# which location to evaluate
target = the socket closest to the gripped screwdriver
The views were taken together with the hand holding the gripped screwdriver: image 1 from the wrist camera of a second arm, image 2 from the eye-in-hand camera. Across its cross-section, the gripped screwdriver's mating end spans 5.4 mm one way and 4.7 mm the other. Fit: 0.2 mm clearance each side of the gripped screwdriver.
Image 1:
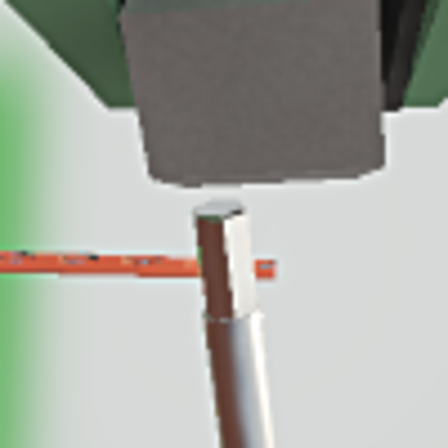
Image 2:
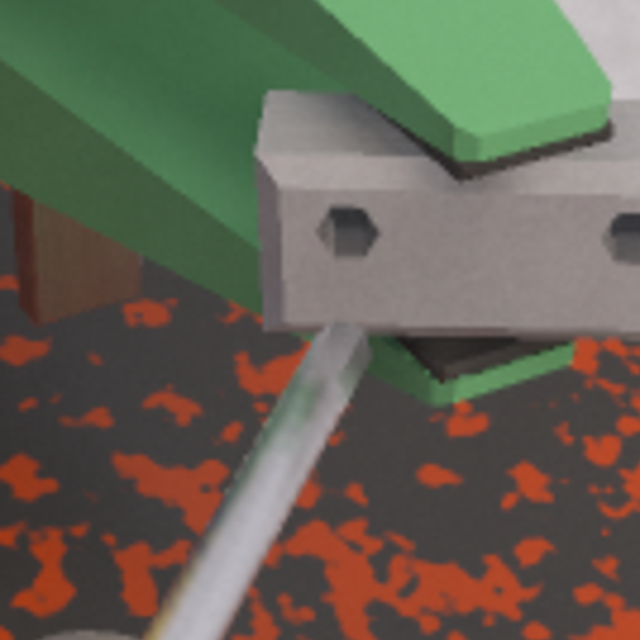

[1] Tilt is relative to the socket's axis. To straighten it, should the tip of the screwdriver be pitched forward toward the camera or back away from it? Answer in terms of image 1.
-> The tip should be pitched forward toward the camera.

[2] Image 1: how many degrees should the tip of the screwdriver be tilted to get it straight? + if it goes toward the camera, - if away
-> +12°

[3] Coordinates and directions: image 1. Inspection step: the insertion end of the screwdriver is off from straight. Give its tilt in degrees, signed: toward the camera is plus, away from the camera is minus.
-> -12°

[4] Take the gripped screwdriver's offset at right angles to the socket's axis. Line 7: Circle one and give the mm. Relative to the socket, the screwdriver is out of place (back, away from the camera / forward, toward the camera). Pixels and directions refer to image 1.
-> Back, away from the camera, 1.0 mm

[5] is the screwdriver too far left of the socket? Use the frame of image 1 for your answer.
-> yes

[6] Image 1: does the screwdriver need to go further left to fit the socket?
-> no
